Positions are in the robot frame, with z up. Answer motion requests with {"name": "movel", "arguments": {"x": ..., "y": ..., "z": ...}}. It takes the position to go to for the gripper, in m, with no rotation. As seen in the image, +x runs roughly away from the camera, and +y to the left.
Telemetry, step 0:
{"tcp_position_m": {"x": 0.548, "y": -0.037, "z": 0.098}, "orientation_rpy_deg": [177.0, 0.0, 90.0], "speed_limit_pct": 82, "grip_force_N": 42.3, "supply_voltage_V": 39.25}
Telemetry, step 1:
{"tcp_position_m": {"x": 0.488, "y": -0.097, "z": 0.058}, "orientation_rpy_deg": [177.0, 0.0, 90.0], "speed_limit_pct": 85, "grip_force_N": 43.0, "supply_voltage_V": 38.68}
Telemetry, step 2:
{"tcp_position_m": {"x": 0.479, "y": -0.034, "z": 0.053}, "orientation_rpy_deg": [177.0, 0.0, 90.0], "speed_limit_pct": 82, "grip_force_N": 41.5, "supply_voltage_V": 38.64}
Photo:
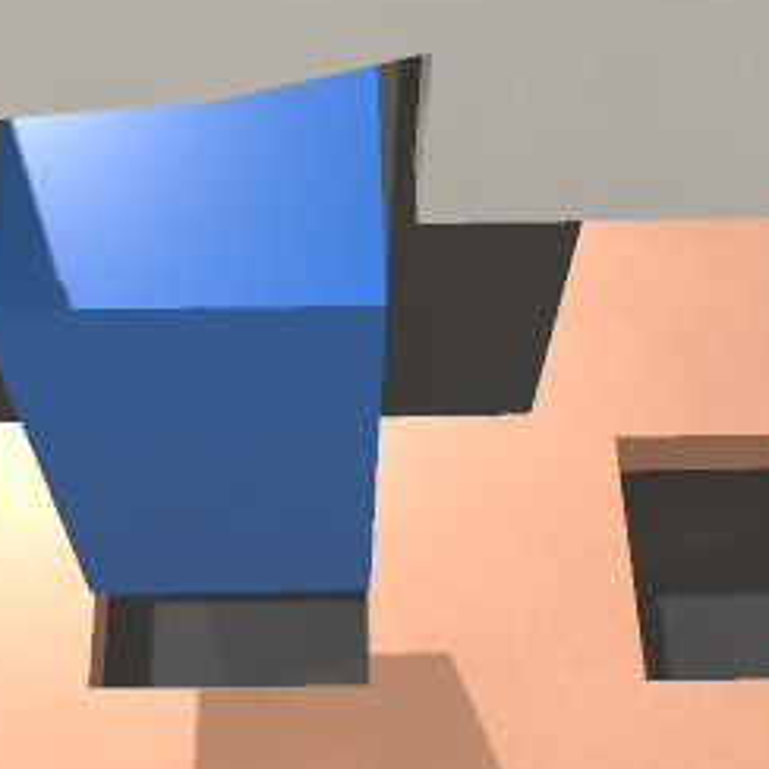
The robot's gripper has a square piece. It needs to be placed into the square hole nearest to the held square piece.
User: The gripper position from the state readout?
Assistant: {"x": 0.479, "y": -0.034, "z": 0.053}
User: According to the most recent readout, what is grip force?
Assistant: 41.5 N
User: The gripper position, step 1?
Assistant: {"x": 0.488, "y": -0.097, "z": 0.058}
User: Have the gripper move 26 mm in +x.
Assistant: {"name": "movel", "arguments": {"x": 0.505, "y": -0.034, "z": 0.053}}
